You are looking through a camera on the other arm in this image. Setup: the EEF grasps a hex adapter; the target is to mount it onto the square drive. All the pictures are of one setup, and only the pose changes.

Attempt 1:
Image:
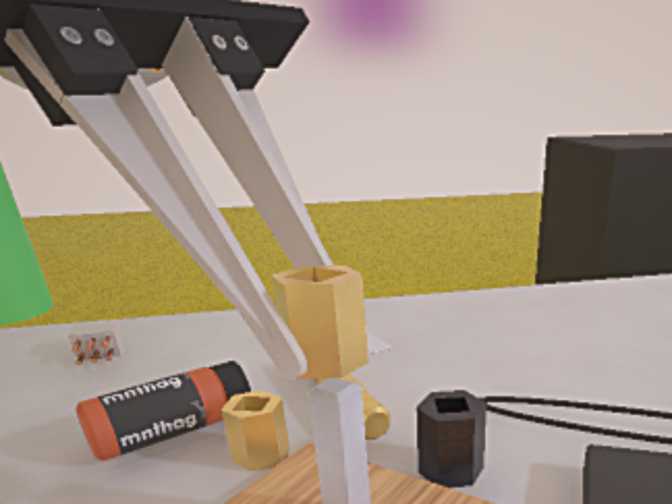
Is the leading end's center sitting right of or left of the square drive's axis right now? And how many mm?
Left, 1.7 mm

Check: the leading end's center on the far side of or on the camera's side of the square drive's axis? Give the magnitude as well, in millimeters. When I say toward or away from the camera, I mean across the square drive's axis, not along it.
Camera's side, 5.4 mm

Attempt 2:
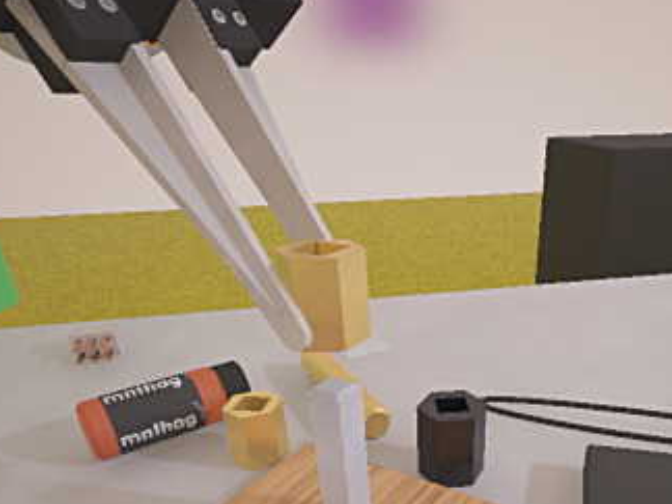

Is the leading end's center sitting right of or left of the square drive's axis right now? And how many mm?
0.0 mm

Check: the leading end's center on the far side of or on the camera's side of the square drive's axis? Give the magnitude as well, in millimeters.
0.0 mm

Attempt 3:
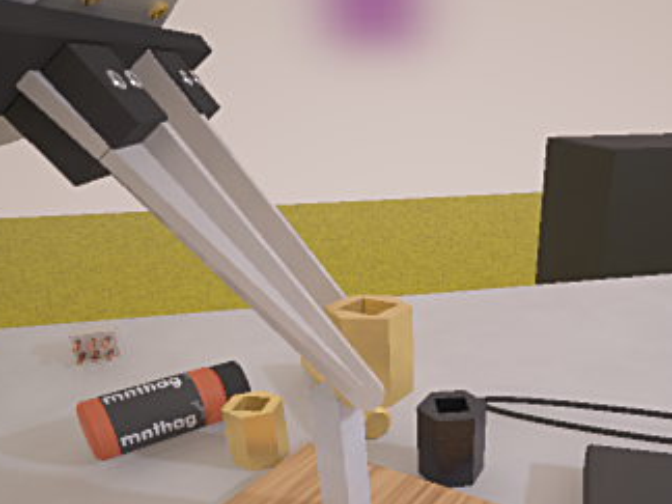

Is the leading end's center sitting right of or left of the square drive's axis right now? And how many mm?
Right, 11.7 mm

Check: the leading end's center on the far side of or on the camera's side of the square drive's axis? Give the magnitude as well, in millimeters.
Camera's side, 8.1 mm

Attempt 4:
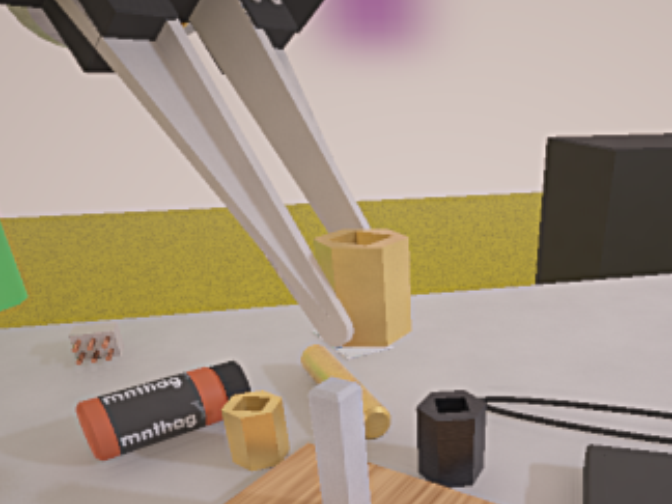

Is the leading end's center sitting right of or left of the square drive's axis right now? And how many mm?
Right, 11.5 mm

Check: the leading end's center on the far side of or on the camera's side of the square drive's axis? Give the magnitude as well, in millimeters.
Camera's side, 8.6 mm

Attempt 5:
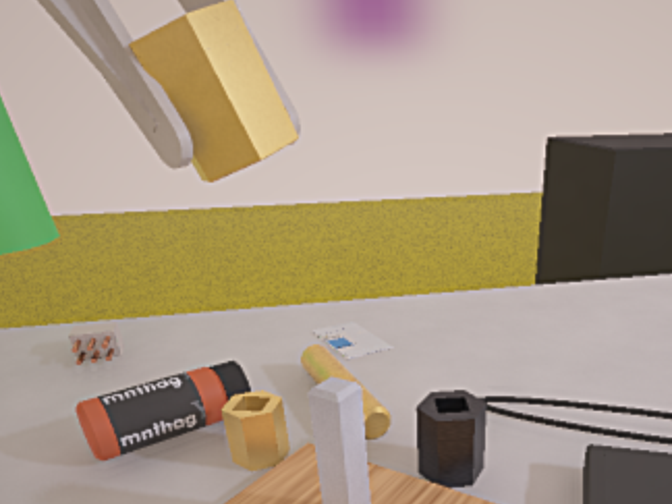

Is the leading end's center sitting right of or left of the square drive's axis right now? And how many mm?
Left, 14.3 mm

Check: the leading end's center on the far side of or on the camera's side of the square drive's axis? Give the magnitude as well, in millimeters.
Camera's side, 18.5 mm

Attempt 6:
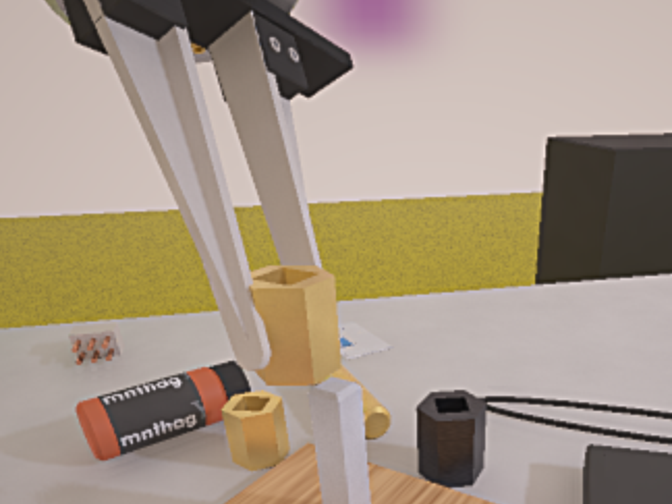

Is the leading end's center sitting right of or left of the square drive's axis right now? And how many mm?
Left, 10.4 mm

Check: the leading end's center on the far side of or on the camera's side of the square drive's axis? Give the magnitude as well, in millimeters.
Camera's side, 11.3 mm
